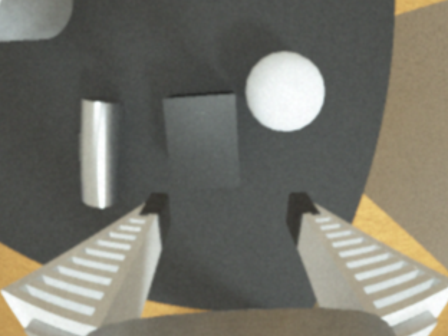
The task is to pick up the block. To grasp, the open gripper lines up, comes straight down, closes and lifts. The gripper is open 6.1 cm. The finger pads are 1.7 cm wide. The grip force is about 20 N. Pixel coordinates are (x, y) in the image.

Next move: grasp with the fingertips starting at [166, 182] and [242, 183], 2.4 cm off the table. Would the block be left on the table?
No
